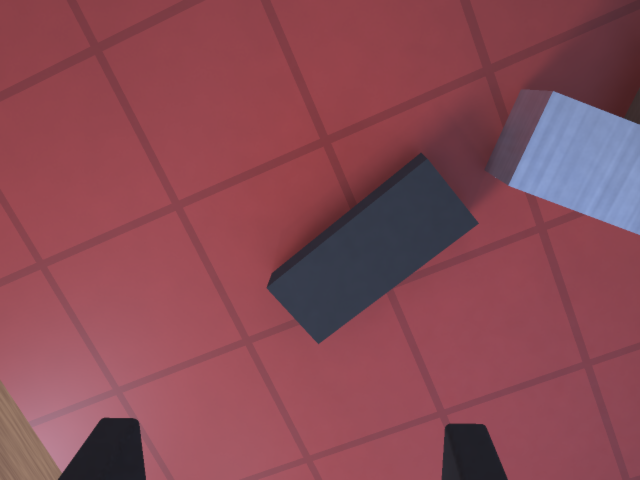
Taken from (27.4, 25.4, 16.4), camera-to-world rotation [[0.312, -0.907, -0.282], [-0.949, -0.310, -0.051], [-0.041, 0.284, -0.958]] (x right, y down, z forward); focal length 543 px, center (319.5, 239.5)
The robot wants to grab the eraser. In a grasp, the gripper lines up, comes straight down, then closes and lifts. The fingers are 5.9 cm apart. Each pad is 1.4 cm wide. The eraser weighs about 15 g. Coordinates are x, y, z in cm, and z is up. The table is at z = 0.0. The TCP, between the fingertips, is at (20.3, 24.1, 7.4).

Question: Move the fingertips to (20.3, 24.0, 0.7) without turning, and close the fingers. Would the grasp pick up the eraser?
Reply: No

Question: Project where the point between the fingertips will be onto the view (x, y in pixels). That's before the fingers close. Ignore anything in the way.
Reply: (311, 317)

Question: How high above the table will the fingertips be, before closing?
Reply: 0.7 cm

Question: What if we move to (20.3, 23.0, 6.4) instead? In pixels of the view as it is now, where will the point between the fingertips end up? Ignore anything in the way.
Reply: (343, 441)

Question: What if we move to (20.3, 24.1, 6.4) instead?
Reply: (295, 424)

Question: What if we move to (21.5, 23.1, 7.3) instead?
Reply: (358, 421)
